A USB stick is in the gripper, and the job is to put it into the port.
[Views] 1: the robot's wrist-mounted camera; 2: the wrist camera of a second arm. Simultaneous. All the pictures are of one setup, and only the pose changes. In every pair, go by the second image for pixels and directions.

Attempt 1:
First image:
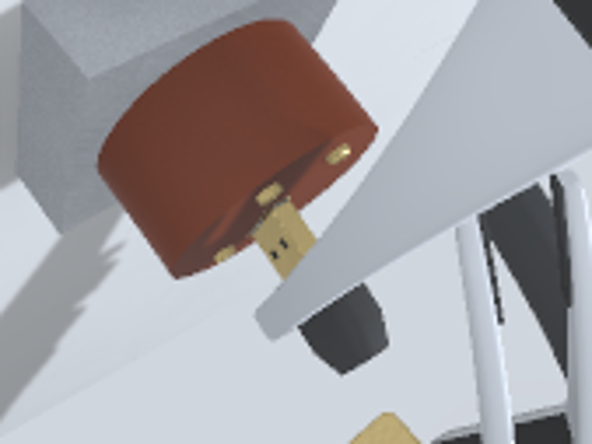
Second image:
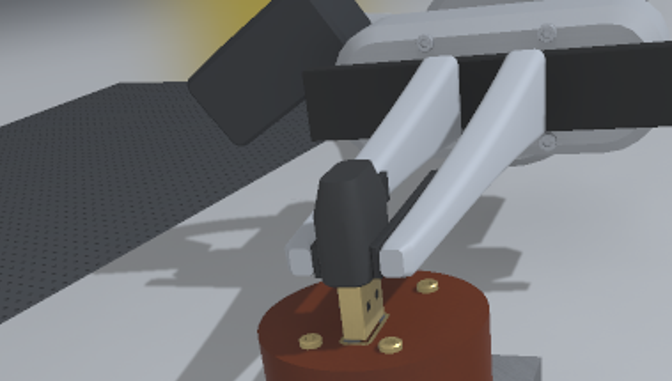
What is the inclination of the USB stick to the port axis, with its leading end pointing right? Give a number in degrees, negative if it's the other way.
0
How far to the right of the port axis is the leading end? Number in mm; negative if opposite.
0.0
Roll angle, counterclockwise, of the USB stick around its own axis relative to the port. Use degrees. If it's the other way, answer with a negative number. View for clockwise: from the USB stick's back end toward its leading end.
0
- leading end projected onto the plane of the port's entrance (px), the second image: (364, 328)
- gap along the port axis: 0.4 mm

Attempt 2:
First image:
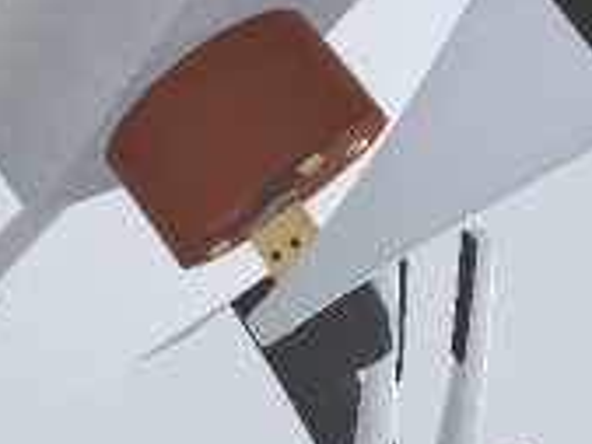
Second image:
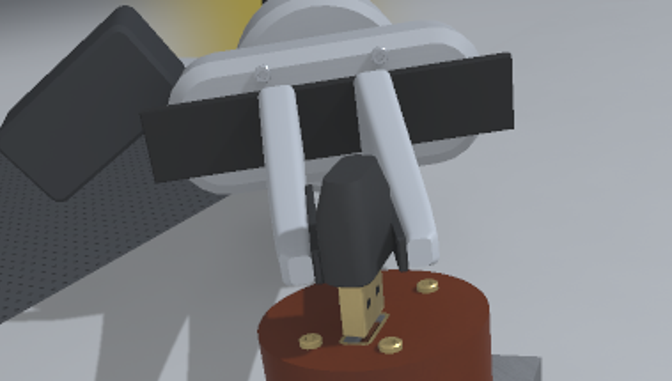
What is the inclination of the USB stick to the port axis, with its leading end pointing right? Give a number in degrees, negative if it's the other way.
-1
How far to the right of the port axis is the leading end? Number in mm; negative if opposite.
0.0
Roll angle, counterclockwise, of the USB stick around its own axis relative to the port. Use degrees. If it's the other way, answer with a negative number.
-1
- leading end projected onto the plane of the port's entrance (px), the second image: (365, 328)
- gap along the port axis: 1.5 mm

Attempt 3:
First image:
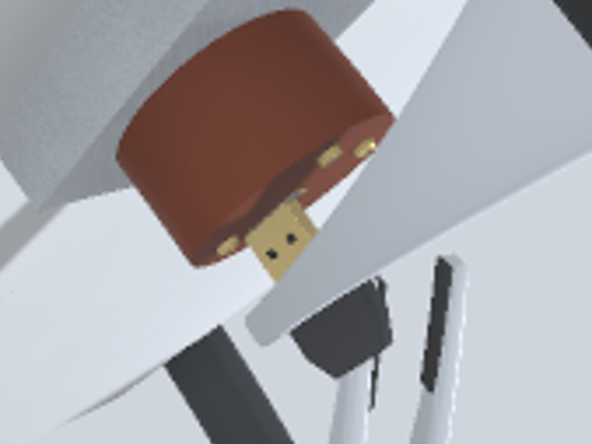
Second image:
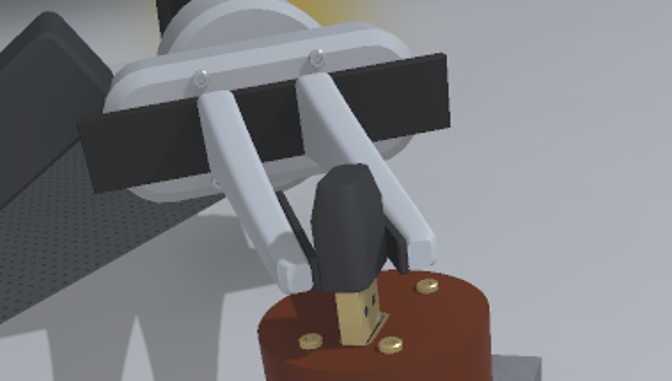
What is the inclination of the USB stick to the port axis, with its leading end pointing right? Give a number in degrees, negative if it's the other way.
0
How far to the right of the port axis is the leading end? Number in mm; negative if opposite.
-0.7
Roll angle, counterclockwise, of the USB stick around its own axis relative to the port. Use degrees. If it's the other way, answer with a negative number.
2
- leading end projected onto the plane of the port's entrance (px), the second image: (361, 332)
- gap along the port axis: 0.1 mm

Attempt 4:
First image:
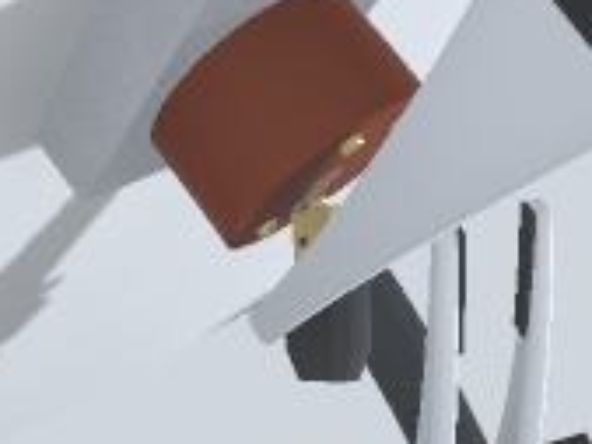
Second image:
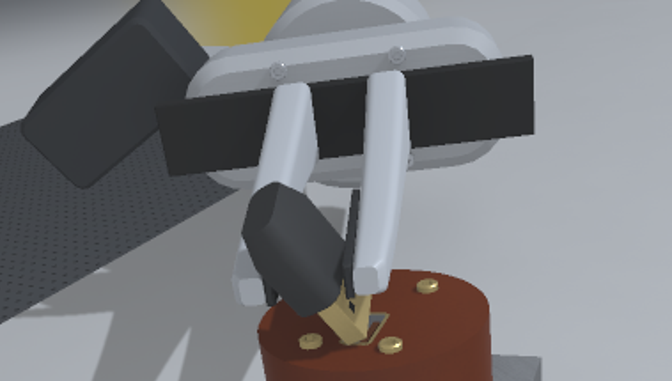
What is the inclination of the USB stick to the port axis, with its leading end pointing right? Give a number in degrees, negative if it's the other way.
28
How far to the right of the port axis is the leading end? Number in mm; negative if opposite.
-0.7
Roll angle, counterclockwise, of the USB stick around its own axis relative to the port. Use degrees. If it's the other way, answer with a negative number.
6
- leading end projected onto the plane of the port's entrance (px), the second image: (361, 333)
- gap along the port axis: 2.8 mm
